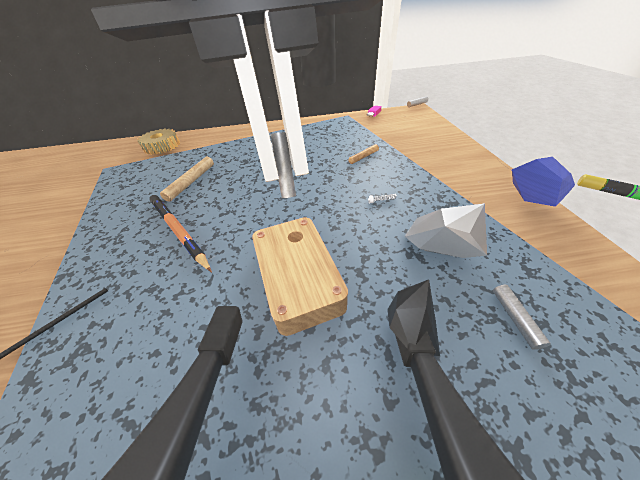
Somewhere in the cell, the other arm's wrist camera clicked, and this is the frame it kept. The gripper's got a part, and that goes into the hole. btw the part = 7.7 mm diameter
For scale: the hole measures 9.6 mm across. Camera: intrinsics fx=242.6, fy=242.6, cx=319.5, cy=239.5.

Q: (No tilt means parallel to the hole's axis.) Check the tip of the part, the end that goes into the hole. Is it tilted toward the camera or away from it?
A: Toward the camera
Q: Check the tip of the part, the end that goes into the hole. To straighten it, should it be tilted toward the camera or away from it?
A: Away from it
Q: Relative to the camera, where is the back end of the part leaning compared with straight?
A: Away from the camera
